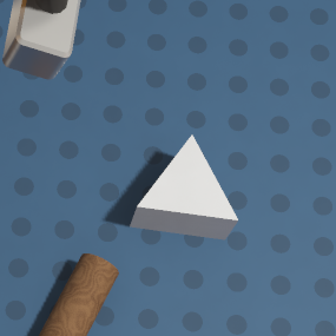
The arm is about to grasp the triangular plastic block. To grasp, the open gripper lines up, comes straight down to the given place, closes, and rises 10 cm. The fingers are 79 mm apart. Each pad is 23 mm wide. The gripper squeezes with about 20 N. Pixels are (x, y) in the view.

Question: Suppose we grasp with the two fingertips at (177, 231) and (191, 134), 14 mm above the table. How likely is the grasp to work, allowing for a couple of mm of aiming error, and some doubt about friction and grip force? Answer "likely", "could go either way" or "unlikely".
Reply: likely
